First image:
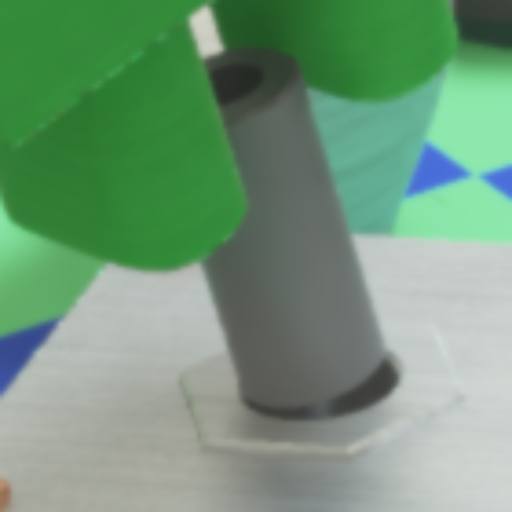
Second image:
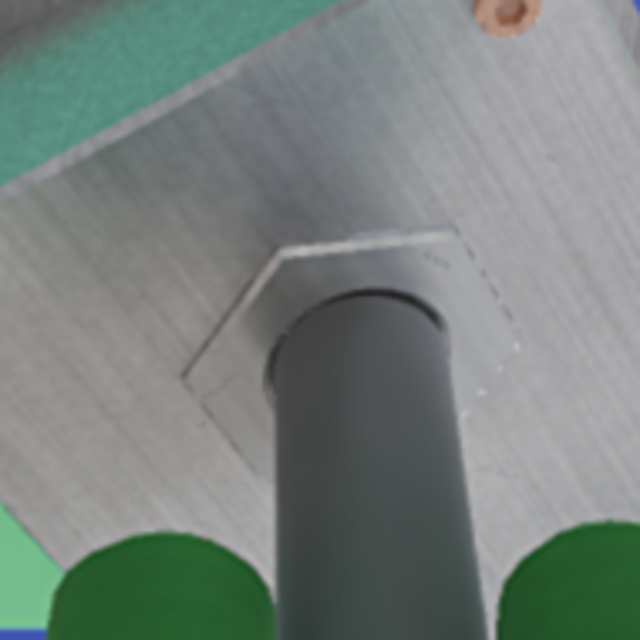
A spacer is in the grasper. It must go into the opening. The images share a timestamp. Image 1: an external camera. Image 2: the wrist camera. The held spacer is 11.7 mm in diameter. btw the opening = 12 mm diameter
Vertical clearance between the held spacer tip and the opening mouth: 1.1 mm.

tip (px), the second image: [362, 369]
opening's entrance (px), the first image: [320, 379]
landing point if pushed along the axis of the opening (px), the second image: [359, 356]
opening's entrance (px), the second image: [358, 364]
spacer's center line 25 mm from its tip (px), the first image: [226, 93]
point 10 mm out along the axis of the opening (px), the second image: [391, 489]
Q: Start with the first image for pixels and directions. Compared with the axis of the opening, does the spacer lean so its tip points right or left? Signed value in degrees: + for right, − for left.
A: 9
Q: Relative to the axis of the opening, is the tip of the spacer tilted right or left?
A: right
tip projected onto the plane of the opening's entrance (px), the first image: [314, 376]
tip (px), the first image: [312, 364]
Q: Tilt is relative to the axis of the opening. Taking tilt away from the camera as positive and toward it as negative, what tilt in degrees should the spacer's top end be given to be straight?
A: +3°
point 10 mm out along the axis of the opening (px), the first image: [307, 266]
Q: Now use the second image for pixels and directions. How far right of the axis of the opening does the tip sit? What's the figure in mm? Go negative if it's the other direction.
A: 0.2
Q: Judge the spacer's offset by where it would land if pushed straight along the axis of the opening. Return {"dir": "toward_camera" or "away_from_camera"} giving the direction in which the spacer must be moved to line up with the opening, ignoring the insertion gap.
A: {"dir": "away_from_camera"}
